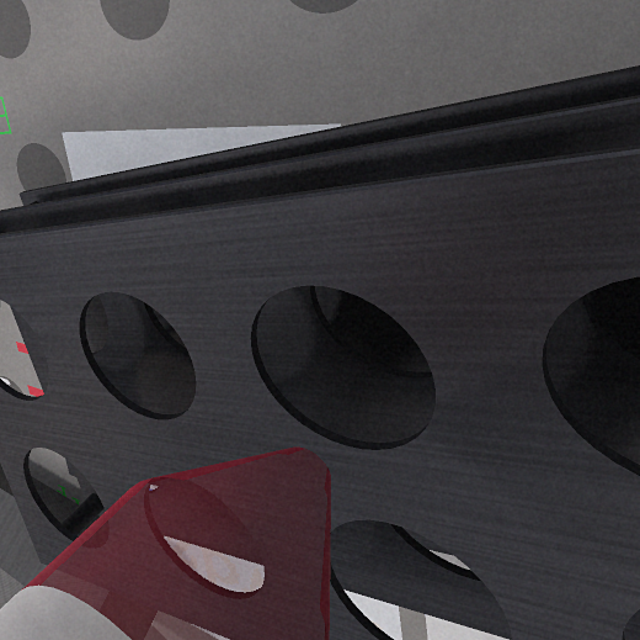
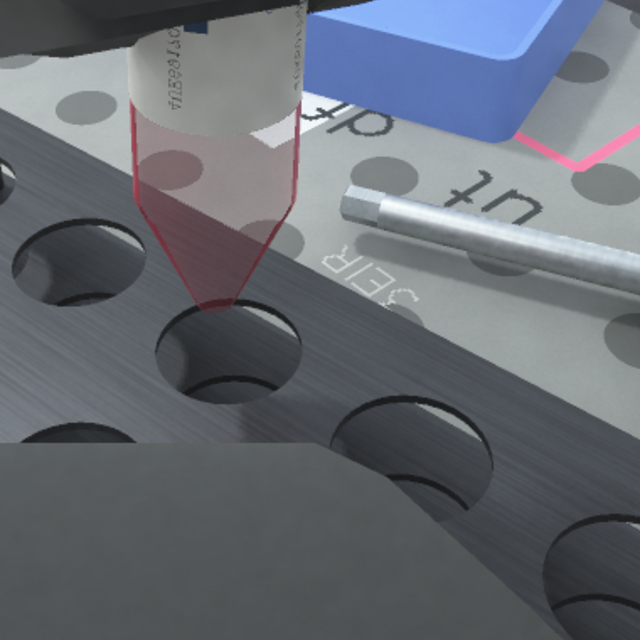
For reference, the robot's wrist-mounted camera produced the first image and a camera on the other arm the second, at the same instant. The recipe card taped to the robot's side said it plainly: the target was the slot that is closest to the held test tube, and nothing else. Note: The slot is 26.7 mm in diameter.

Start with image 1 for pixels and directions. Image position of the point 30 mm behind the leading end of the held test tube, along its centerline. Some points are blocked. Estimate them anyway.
[177, 626]
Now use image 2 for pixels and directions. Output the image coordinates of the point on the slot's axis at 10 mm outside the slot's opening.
[226, 308]
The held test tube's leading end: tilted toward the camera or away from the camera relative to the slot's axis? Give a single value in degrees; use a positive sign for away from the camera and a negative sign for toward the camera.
-1
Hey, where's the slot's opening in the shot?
[228, 348]
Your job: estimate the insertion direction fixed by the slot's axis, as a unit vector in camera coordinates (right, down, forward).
[0.03, 0.81, 0.59]
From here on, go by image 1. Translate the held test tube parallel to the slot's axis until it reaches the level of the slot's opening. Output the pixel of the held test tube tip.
[359, 401]
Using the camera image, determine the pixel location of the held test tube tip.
[306, 469]
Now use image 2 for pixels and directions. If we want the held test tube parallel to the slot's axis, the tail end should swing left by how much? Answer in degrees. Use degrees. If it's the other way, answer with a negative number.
3
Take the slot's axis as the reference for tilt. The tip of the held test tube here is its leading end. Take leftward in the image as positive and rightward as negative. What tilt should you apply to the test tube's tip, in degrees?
-3°
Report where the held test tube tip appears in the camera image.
[214, 300]
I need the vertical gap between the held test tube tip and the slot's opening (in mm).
17 mm
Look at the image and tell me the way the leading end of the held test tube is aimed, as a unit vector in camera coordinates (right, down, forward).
[-0.01, 0.82, 0.57]
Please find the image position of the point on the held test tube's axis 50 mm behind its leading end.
[216, 41]
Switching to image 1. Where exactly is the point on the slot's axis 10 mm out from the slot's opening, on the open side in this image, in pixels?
[304, 405]
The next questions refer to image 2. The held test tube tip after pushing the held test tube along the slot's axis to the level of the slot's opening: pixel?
[218, 370]
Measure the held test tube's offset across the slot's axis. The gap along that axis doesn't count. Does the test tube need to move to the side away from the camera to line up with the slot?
Yes
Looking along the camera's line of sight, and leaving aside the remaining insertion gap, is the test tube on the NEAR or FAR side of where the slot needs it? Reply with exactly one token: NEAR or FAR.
NEAR
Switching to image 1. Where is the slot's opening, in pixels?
[335, 368]
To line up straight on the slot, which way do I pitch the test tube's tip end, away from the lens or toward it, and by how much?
Toward the lens, 3°
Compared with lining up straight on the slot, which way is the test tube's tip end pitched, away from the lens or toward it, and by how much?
Away from the lens, 3°
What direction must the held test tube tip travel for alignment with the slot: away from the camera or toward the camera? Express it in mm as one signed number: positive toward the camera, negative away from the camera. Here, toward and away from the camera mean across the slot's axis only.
2
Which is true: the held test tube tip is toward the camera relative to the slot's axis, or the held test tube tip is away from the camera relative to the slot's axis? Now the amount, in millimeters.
away, 2 mm
